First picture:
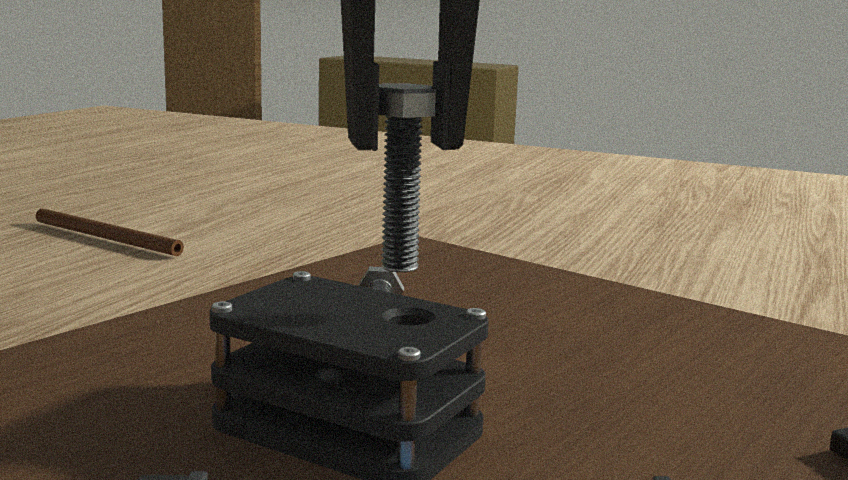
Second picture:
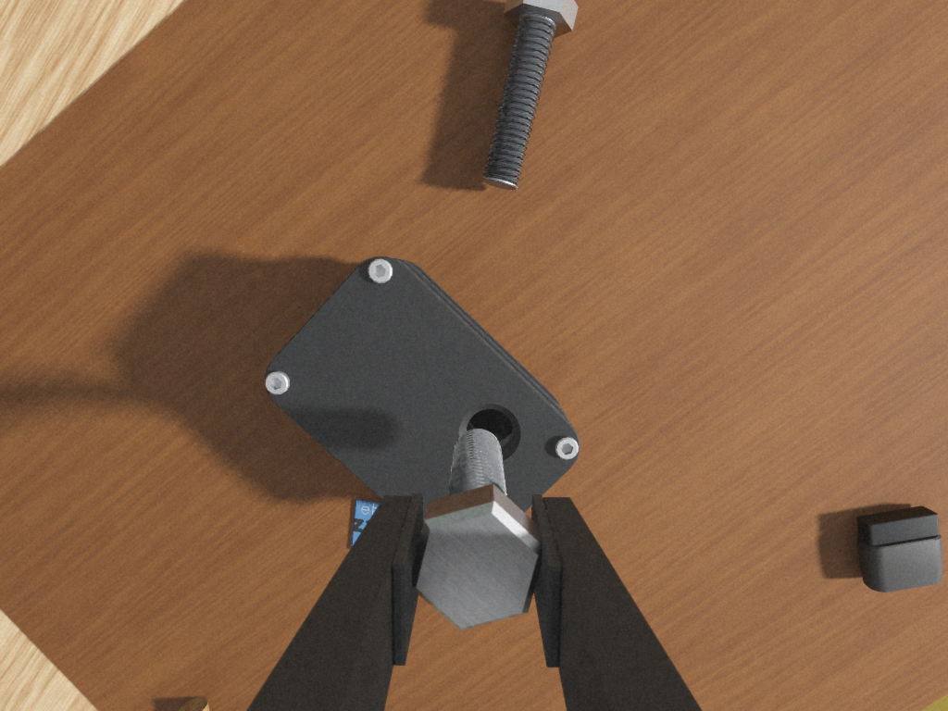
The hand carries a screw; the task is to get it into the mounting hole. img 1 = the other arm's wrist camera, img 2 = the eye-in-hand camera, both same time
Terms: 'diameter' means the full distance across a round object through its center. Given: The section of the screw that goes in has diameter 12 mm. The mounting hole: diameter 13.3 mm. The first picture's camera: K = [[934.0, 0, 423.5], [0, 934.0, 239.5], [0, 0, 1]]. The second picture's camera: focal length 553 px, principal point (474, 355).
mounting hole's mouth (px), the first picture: (408, 316)
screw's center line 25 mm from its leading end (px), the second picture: (477, 488)
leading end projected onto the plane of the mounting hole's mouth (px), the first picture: (398, 316)
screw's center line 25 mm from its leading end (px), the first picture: (401, 190)
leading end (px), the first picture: (399, 267)
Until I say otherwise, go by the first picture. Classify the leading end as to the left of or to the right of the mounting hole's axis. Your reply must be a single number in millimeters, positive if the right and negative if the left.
-3
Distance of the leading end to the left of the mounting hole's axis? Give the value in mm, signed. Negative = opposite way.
+3
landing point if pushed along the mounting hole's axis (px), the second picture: (477, 432)
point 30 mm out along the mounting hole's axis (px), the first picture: (411, 225)
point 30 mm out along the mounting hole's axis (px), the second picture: (492, 471)
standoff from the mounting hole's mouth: 16 mm
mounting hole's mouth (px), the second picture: (489, 434)
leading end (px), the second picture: (477, 450)
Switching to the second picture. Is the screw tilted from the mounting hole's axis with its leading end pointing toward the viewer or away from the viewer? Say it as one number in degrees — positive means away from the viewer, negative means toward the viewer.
0
